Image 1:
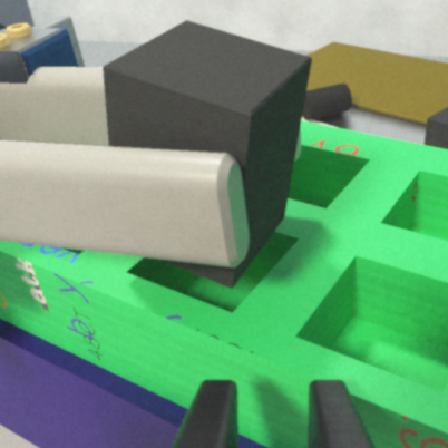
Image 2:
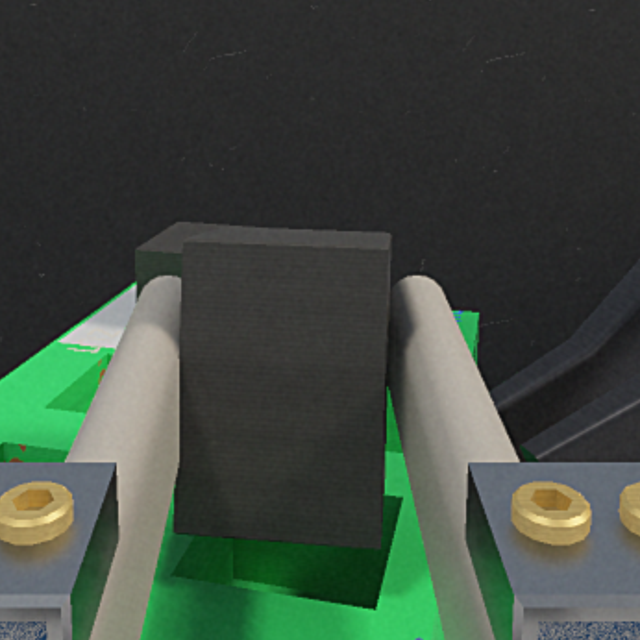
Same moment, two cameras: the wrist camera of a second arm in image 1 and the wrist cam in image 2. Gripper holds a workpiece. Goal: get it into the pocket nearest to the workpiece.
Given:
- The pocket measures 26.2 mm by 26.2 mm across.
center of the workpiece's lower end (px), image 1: (204,230)
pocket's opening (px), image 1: (214,255)
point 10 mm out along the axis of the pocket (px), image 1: (209,215)
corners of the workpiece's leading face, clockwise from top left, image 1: (116,243), (182,181), (284,219), (232,290)
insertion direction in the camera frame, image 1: [0.05, 0.78, 0.62]
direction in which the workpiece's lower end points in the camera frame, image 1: [-0.12, 0.73, 0.67]
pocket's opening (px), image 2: (295,533)
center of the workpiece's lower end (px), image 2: (288,505)
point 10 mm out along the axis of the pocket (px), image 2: (296,464)
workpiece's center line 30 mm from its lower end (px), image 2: (295,280)
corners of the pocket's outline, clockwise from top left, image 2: (233,473), (403,497), (375,610), (170,575)
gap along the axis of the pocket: 5 mm
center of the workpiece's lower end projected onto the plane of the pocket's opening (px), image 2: (287,541)
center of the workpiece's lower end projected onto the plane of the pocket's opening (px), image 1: (207,250)

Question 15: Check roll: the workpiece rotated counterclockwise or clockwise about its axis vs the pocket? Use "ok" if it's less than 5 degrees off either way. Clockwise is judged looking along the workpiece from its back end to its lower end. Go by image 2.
counterclockwise

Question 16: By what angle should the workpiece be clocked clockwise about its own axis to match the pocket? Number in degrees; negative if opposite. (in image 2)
7

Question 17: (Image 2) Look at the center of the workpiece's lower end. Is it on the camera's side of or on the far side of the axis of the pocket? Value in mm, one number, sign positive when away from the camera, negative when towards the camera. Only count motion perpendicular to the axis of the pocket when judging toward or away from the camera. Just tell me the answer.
-2

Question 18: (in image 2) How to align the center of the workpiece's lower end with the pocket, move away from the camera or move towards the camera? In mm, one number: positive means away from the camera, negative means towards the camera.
2

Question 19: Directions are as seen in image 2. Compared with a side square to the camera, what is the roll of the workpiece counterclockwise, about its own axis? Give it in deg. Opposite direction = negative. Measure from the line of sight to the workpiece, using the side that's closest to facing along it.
-7

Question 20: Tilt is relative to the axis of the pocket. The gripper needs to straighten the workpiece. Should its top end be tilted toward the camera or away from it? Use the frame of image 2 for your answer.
toward

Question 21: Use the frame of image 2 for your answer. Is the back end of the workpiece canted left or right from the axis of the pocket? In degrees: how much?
right, 1 degree

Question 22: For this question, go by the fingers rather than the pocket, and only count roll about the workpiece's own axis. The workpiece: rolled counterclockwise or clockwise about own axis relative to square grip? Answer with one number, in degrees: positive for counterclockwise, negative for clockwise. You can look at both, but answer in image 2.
-7

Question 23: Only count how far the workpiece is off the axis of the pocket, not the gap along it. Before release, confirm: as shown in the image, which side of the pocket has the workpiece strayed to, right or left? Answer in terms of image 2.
Left

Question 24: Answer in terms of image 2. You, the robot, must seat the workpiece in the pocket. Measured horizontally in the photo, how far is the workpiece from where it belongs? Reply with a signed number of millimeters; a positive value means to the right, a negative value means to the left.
-1 mm
